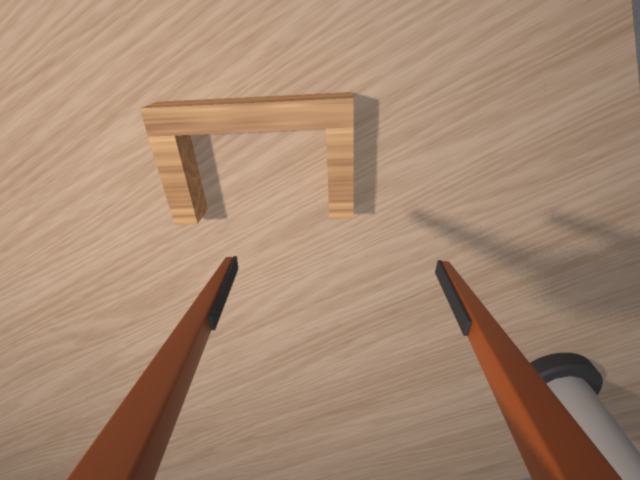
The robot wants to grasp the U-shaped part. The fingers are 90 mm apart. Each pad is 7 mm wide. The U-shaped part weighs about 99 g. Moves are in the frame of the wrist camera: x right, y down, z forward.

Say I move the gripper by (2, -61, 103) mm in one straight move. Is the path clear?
Yes

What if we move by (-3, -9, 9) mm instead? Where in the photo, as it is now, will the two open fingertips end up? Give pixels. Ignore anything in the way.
(235, 242) and (422, 246)

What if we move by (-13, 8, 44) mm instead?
(233, 271) and (388, 274)

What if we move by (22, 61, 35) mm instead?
(292, 368) and (454, 371)

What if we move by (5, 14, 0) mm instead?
(249, 291) and (446, 295)
